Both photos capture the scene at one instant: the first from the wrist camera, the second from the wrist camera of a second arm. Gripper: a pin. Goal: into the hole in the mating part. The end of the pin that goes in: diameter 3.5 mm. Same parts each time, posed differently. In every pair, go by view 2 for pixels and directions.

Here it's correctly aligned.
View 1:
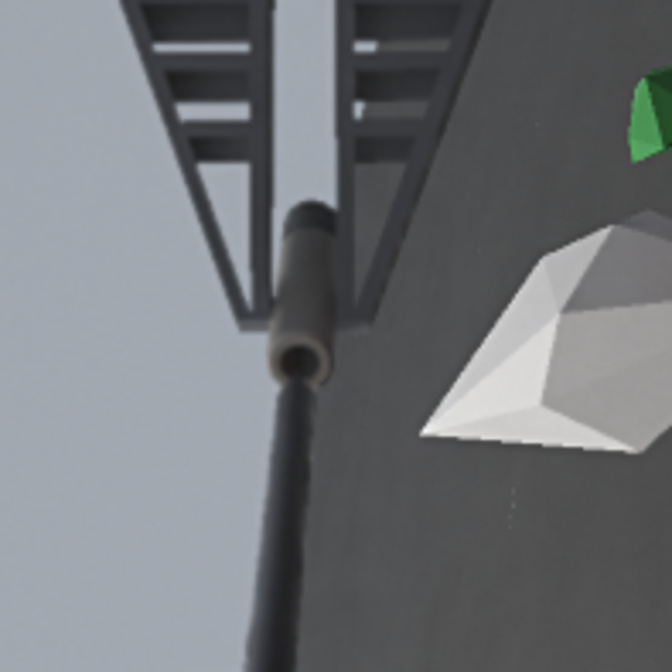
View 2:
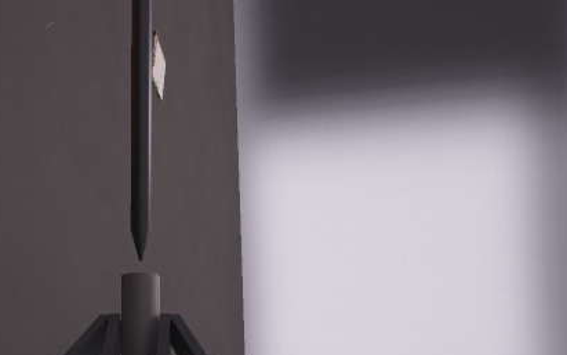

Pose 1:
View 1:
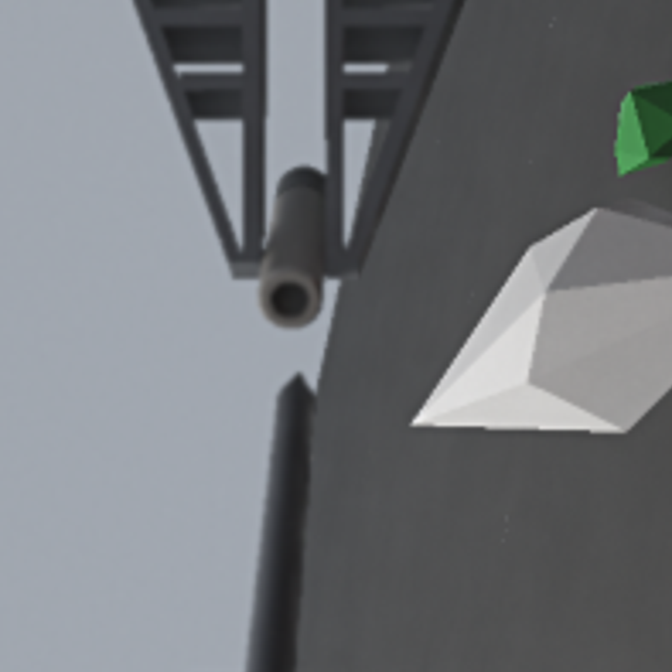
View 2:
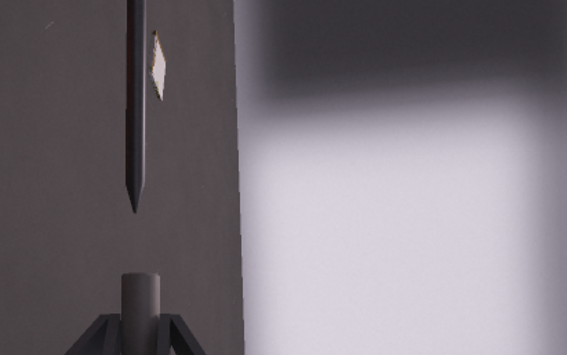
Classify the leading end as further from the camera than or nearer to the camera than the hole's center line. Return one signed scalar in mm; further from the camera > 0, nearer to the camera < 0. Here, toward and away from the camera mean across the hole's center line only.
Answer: 3.2
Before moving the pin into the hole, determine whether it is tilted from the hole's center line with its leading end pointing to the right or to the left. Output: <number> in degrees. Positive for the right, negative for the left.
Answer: -0.2
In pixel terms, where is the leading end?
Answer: (135, 213)

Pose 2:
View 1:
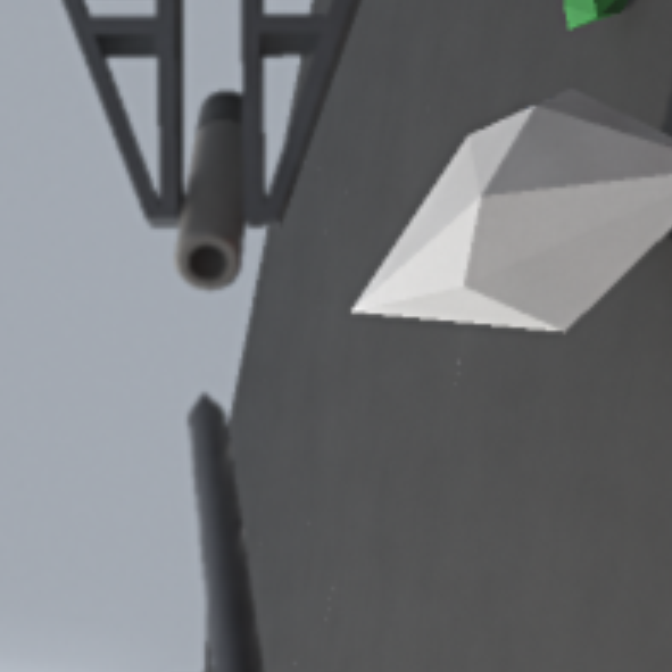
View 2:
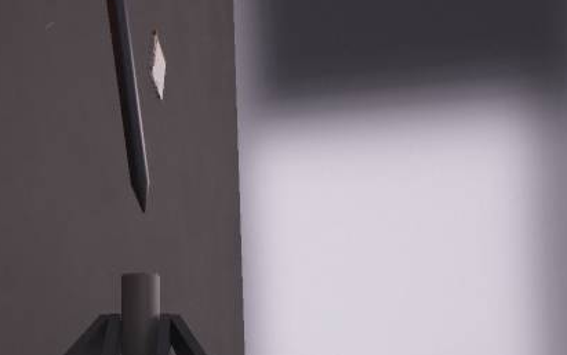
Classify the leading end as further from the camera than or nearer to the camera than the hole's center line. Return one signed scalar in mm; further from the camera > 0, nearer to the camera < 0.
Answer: 7.5
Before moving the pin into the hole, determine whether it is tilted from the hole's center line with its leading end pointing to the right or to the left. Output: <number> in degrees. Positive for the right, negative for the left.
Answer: 7.7
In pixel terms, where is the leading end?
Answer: (144, 212)

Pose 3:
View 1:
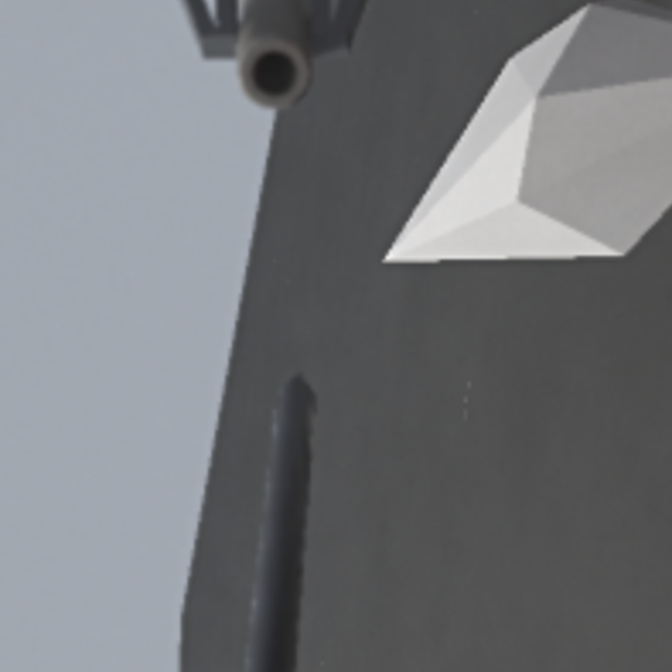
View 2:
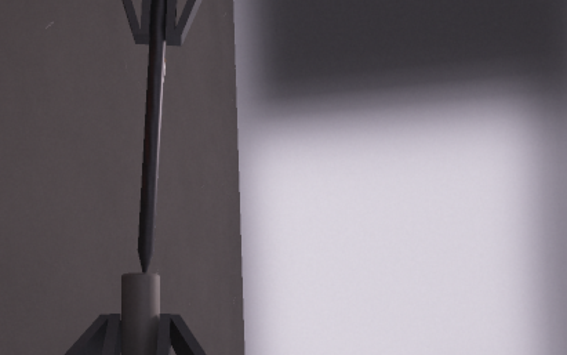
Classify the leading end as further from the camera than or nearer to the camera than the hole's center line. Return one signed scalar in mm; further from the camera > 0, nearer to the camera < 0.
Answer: 27.4
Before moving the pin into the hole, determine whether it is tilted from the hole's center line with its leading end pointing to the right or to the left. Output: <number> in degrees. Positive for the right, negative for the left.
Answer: -3.0
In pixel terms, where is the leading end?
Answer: (144, 275)
